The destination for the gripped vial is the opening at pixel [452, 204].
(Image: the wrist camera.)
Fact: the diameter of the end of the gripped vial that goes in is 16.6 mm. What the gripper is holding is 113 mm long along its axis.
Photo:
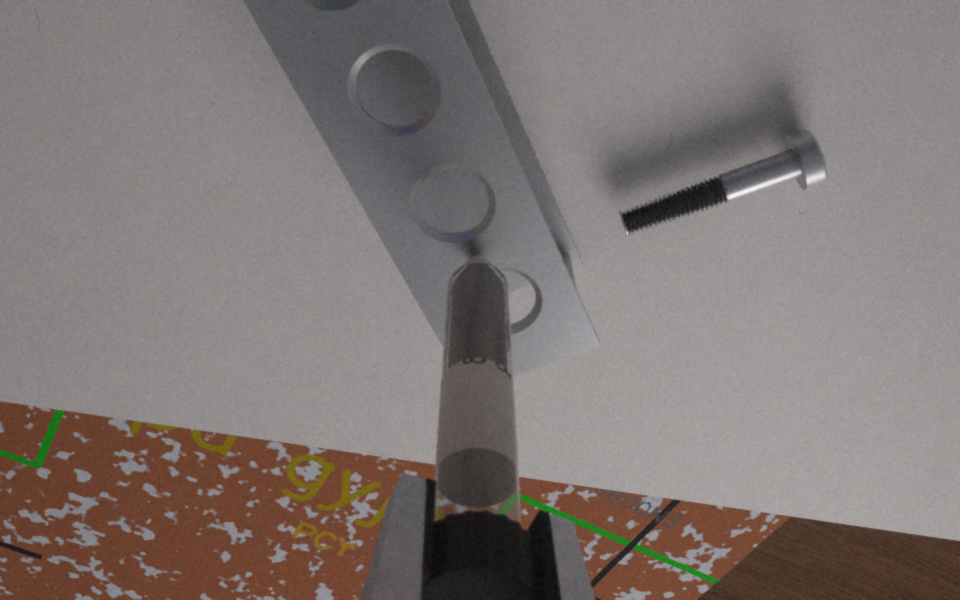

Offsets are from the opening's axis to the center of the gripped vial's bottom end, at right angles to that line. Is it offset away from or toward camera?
Away

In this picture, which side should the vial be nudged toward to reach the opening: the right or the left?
It should be nudged toward the left.

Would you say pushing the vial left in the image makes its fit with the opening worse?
No

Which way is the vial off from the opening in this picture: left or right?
right

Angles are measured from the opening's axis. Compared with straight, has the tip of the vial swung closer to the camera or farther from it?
closer

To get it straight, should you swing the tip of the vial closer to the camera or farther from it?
farther

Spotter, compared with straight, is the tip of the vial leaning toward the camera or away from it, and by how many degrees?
Toward the camera, 2°
